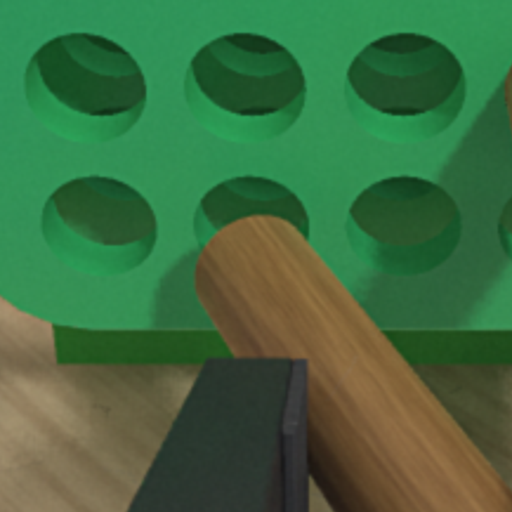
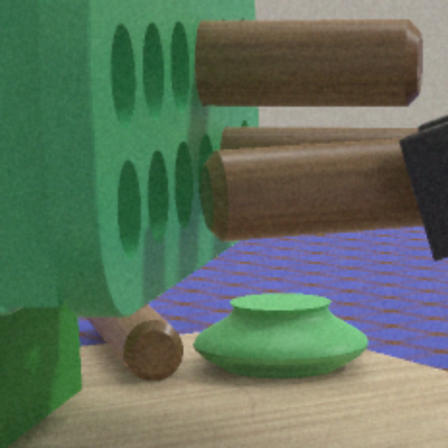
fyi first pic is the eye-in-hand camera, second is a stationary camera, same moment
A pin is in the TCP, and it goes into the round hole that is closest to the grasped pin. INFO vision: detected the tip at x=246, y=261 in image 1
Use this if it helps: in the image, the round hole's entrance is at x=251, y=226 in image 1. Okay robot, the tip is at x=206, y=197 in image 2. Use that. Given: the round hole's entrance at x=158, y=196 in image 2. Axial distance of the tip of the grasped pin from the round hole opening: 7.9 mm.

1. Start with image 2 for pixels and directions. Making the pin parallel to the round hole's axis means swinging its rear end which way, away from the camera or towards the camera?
towards
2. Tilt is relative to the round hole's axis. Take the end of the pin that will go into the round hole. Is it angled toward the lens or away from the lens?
Toward the lens
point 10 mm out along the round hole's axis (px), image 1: x=244, y=271
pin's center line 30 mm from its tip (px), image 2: x=385, y=184
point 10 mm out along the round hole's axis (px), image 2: x=219, y=197
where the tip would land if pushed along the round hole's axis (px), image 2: x=158, y=196
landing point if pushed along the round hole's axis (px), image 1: x=251, y=226
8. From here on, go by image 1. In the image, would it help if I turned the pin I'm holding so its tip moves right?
Yes
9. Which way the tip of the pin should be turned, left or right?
It should be turned to the right.
